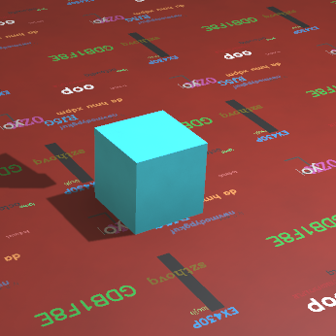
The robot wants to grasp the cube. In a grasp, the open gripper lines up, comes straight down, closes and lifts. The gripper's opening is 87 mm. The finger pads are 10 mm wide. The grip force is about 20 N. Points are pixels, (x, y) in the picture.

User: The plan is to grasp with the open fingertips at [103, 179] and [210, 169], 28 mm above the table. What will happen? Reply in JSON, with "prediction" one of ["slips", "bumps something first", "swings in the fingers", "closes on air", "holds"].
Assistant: {"prediction": "holds"}
